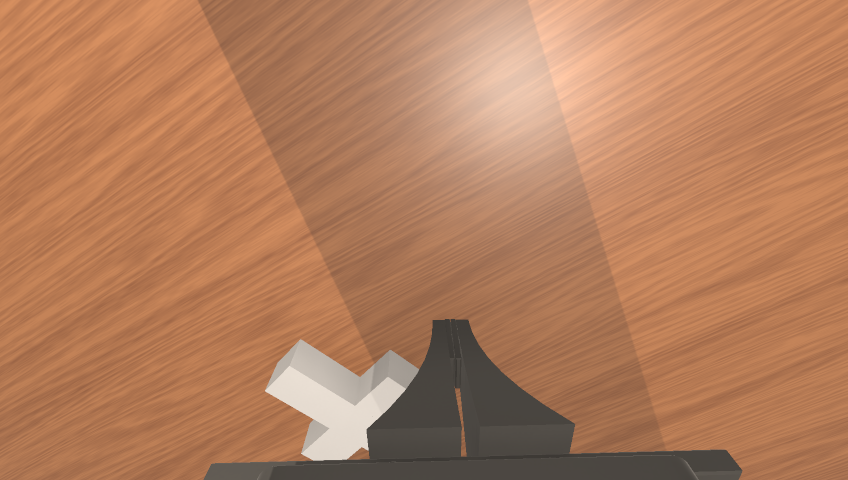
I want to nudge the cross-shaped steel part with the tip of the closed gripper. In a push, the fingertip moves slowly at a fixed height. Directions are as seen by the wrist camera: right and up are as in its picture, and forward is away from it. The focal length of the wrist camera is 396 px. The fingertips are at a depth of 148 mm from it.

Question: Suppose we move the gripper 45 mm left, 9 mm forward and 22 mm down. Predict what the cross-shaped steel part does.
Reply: It slides, and turns counterclockwise by about 40° (seen from above).

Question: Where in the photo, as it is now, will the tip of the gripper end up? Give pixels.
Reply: (334, 382)

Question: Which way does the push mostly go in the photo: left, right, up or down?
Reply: left

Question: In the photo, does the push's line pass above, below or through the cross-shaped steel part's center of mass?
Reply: Above it
